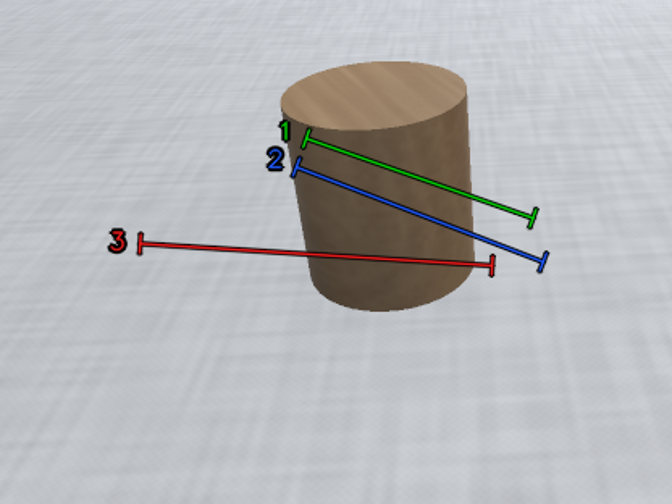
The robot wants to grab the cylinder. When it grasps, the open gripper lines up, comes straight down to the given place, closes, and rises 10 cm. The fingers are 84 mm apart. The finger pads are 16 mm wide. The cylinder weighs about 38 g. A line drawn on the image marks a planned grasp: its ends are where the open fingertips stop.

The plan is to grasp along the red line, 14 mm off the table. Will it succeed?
No
